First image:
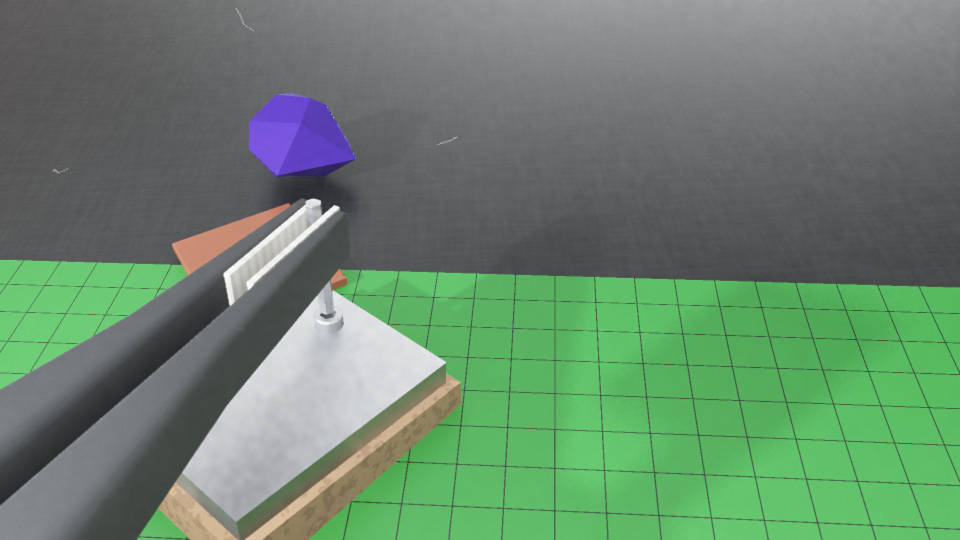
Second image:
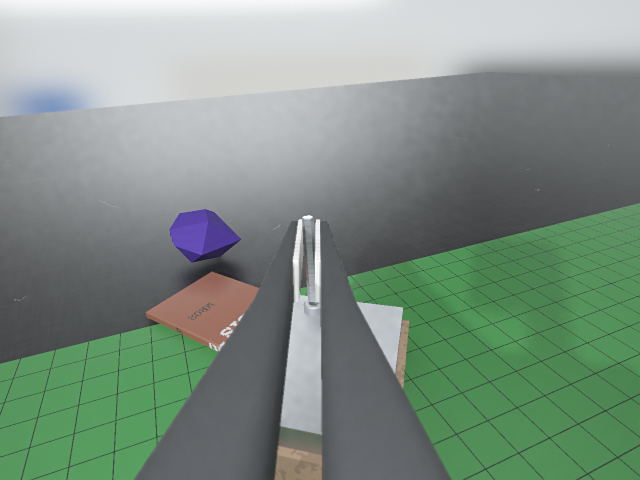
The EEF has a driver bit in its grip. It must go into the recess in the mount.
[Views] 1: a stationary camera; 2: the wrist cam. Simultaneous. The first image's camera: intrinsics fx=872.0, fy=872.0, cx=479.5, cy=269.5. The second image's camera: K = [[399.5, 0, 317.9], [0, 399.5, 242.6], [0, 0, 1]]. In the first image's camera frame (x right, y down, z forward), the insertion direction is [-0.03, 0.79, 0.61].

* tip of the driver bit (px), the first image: (327, 310)
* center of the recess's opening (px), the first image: (328, 313)
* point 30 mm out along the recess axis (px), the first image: (318, 216)
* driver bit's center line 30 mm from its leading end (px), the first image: (313, 210)
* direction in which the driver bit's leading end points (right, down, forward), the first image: [0.00, 0.81, 0.58]
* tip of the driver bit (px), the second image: (313, 300)
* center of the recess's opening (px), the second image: (313, 302)
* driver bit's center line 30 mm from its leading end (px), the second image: (308, 223)
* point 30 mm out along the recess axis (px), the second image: (312, 226)
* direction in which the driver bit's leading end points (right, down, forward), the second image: [0.06, 0.93, 0.37]
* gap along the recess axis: 0.0012 m
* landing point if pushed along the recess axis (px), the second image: (313, 302)
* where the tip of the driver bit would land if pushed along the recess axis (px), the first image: (327, 313)

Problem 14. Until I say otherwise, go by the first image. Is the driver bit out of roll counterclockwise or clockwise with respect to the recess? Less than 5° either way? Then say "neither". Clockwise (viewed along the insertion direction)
counterclockwise

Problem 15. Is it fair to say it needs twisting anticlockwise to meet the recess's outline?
No
